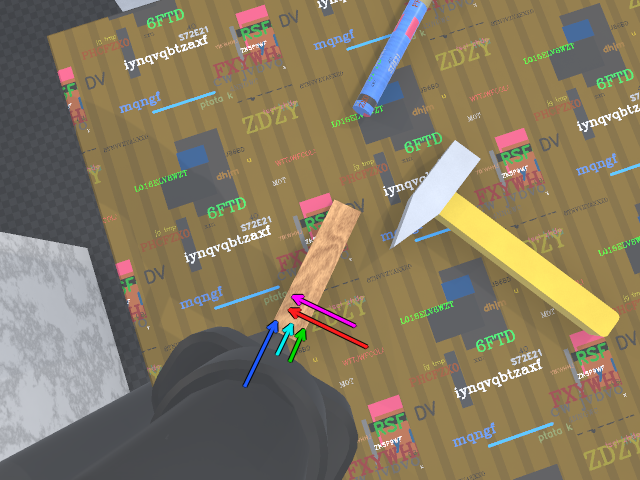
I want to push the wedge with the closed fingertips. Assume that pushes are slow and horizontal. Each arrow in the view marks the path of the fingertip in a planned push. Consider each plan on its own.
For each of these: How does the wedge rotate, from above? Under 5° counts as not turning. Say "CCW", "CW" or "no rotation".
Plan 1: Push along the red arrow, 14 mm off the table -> CW
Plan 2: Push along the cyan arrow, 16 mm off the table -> no rotation
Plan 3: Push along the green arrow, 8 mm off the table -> no rotation
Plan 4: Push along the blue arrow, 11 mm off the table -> no rotation
